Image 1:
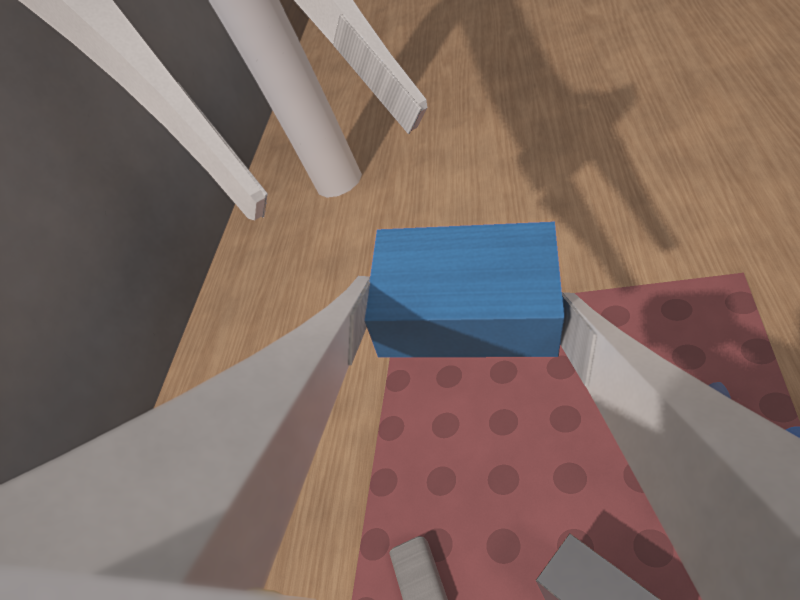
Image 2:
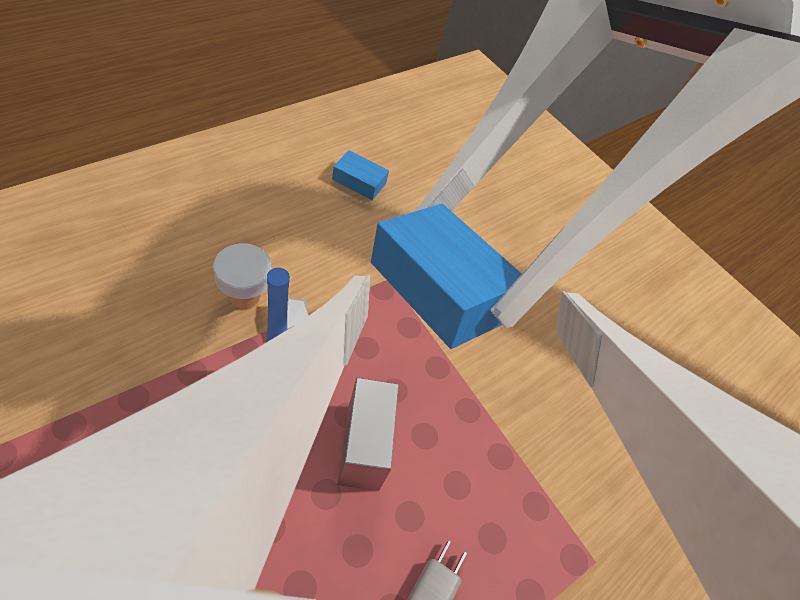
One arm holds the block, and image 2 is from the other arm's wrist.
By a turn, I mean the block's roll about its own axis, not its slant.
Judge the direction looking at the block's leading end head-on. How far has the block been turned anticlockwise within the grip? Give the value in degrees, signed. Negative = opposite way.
-9

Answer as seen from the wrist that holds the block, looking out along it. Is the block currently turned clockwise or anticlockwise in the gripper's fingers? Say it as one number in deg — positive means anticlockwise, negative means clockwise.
9

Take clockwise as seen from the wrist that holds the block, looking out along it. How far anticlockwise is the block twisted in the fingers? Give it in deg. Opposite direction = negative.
9

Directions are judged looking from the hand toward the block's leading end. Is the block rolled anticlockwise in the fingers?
yes
